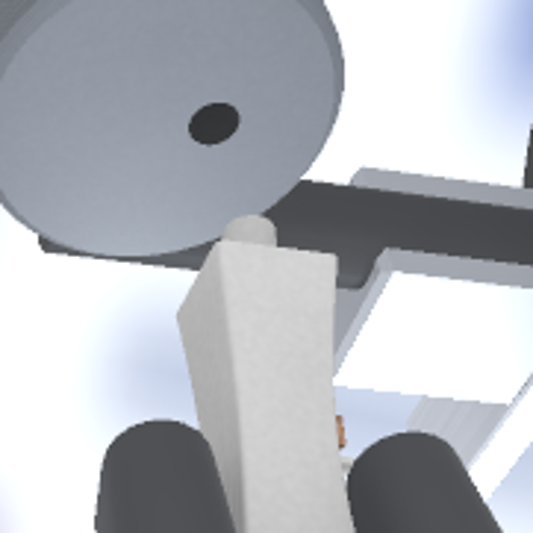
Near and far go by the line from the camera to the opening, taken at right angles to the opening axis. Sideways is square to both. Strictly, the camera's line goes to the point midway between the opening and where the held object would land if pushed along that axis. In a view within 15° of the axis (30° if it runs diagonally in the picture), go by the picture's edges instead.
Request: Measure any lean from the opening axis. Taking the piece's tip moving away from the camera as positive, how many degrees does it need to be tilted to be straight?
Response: 7.4°

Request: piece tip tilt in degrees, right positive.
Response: 9.7
